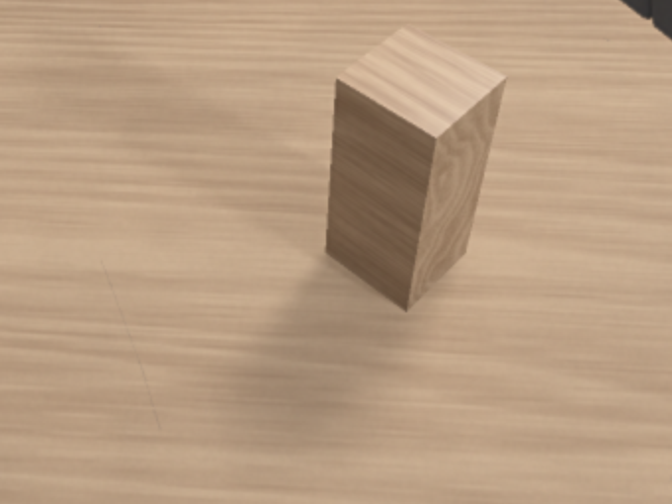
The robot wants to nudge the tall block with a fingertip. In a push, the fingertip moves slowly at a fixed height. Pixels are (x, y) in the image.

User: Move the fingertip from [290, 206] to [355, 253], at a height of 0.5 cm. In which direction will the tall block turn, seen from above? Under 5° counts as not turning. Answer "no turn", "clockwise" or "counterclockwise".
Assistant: counterclockwise
